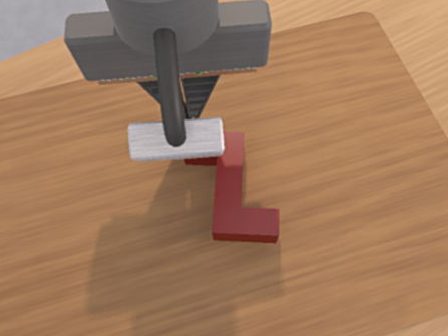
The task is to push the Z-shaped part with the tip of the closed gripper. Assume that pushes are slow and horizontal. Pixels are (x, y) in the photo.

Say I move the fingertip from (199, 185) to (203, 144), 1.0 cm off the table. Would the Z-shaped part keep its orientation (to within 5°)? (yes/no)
no
